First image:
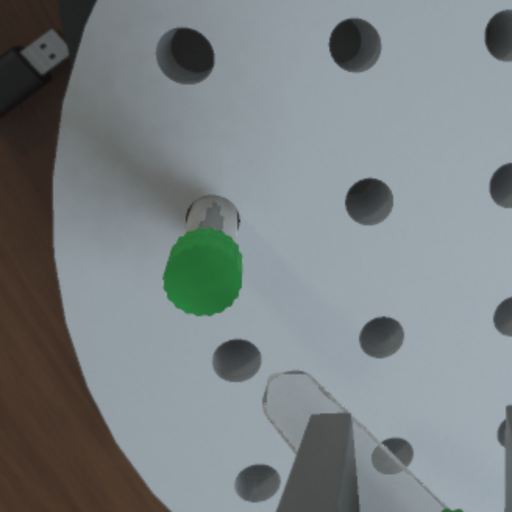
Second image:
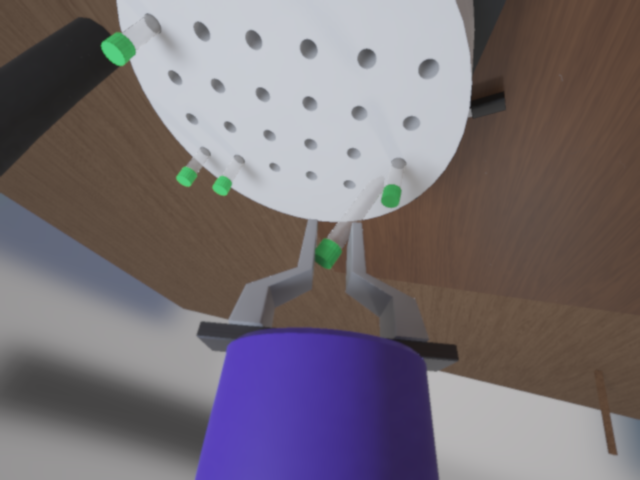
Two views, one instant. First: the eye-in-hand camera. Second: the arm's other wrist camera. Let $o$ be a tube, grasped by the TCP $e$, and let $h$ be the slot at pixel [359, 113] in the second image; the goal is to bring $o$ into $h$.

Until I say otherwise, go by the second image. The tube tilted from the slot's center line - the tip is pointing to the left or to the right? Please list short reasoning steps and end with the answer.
Tip at [382, 177]
50 mm back along its center line: [332, 245]
If it were straight, that would be at [362, 254]
The difference has a component of 31.0 px to the left
At about 2.17 px/mm, that's 31.0 / 2.17 = 14.3 mm
Its back end leans asin(14.3 / 50) = 17° that way, so its tip points to the right
Answer: Right

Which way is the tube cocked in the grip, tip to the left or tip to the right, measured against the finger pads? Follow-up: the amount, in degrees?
Right, 29 degrees

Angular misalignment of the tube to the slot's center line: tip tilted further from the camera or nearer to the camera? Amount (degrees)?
Nearer, 5 degrees

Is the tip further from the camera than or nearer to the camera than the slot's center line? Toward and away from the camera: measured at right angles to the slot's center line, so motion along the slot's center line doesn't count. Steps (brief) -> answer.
The second image: tip at [382, 177], slot at [359, 113]
The first image: tip at [274, 379], slot at [381, 337]
Let g be the gap along the axis, d the offset away from the second image's camera, and s the offset to the right in the second image
s ≈ 22.9 mm
In the second image it looks 25.2 mm out along the axis: 0.58 g + 0.81 d - 0.09 s = 25.2
In the first image it looks -0.4 mm out along the axis: 0.45 g - 0.84 d - 0.31 s = -0.4
Solving: g = 33.3 mm, d = 9.8 mm
Answer: Further
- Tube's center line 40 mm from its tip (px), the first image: [389, 506]
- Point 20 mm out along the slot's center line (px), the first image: [400, 382]
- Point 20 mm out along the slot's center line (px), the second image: [351, 135]
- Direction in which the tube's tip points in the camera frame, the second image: [0.56, -0.73, 0.40]
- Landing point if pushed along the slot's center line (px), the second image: [392, 138]
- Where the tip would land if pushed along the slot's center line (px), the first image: [268, 301]
